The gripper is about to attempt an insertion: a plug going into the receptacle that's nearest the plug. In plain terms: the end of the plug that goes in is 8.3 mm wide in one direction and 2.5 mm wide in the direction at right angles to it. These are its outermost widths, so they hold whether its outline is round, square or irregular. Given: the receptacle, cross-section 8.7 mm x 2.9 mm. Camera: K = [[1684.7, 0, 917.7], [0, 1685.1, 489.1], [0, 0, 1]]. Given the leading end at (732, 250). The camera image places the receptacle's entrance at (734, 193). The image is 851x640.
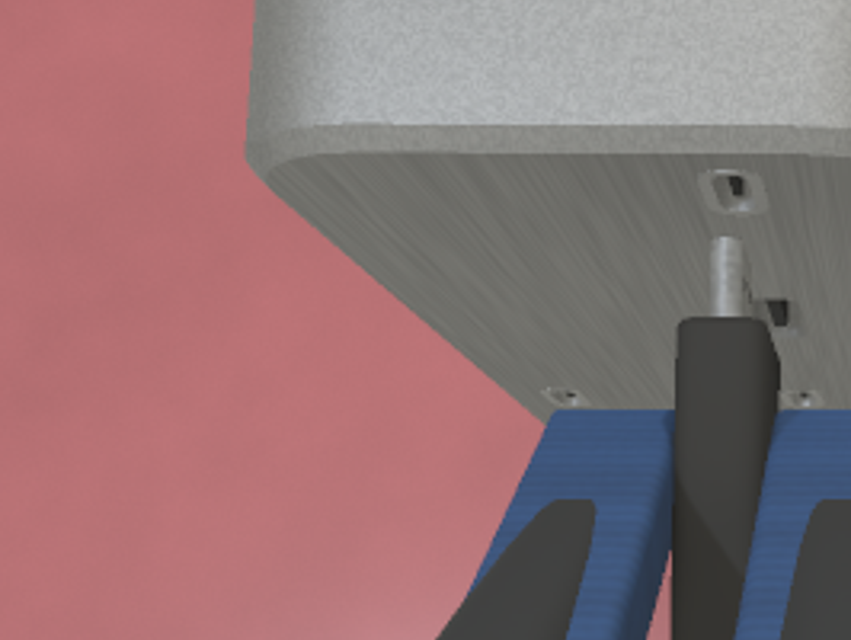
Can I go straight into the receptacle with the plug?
Yes. It's lined up and straight, so guide it straight in.
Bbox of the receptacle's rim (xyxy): [711, 174, 756, 210]
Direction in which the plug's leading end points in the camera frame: [0.00, -0.99, 0.15]
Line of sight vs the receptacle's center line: 72°
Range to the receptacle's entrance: 13.4 cm
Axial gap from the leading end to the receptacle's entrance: 4.5 mm
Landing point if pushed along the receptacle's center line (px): (733, 193)
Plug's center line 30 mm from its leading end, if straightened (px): (723, 638)
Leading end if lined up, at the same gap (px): (732, 249)
